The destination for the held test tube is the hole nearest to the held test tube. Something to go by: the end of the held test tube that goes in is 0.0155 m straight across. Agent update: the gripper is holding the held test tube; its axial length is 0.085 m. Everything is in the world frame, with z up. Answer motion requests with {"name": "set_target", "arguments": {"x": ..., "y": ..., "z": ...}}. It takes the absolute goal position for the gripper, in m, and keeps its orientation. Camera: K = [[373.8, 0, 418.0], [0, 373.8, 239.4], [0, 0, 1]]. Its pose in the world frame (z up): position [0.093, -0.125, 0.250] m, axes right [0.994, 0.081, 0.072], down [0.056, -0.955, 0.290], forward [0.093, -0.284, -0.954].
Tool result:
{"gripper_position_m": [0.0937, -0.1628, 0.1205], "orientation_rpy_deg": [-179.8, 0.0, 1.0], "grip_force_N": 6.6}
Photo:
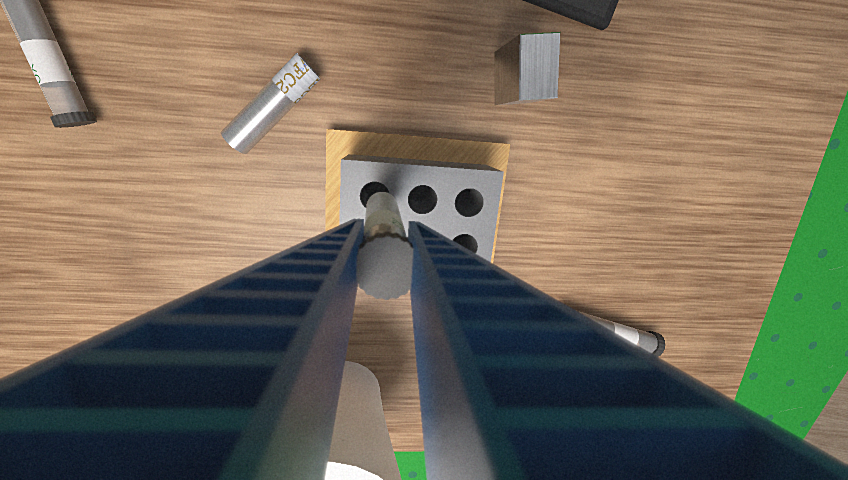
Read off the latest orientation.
[-179.8, 0.0, 1.0]
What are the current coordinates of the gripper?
[0.0937, -0.1628, 0.1205]
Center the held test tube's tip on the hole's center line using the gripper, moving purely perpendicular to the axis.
{"name": "set_target", "arguments": {"x": 0.0894, "y": -0.1606, "z": 0.1205}}
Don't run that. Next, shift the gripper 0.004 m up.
{"name": "set_target", "arguments": {"x": 0.0937, "y": -0.1628, "z": 0.1245}}
